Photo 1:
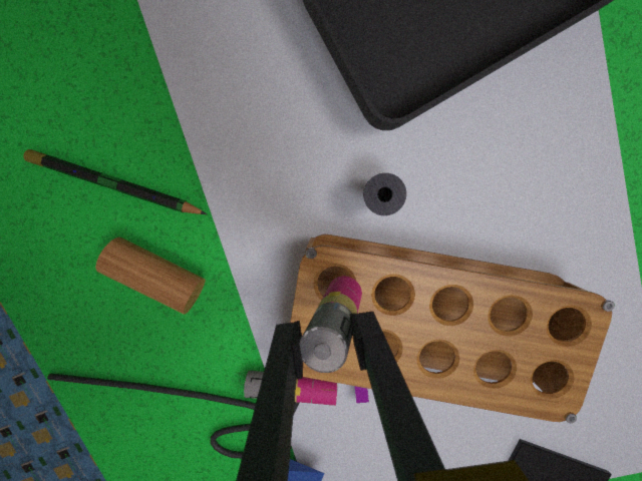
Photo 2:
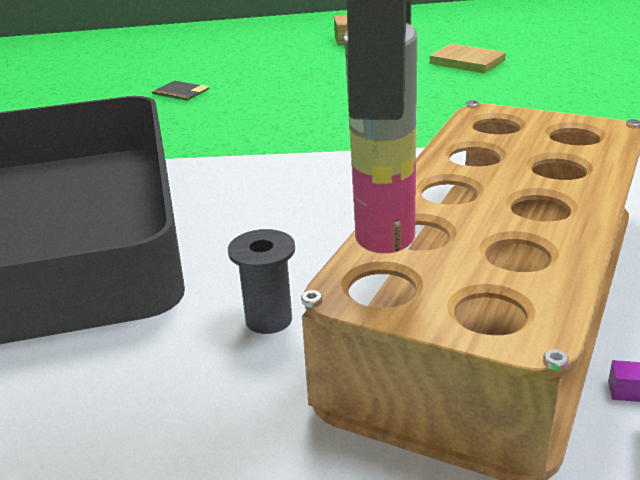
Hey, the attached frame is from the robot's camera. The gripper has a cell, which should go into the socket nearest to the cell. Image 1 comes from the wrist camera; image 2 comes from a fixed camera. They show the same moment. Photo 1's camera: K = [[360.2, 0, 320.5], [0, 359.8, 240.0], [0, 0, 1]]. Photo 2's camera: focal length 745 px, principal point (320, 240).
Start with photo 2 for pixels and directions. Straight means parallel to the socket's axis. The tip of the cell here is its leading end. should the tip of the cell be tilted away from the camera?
no
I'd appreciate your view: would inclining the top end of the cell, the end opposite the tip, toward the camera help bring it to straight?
No
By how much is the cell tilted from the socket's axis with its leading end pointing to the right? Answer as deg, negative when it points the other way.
+0.9
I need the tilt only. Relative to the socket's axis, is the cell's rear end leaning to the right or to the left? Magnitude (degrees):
0.9° left
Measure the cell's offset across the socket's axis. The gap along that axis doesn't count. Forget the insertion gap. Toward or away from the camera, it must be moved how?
Toward the camera
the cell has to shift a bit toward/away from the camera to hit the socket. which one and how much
toward, 5.3 mm
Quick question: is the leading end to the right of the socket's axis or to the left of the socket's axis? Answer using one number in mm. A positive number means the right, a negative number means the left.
+0.9
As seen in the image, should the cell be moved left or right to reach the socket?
Left
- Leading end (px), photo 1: (345, 292)
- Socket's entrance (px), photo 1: (335, 284)
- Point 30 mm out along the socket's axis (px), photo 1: (334, 302)
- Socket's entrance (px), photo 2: (382, 283)
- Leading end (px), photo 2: (385, 235)
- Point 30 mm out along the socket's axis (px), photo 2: (381, 197)
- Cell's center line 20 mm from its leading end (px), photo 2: (383, 181)
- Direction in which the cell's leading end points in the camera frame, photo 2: [0.07, 0.77, 0.63]
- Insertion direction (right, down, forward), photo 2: [0.05, 0.85, 0.52]
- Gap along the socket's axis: 14.2 mm
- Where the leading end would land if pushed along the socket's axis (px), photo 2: (385, 273)
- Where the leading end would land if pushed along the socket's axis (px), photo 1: (344, 284)
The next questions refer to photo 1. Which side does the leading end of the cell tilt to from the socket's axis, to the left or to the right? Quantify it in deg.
8.4° right
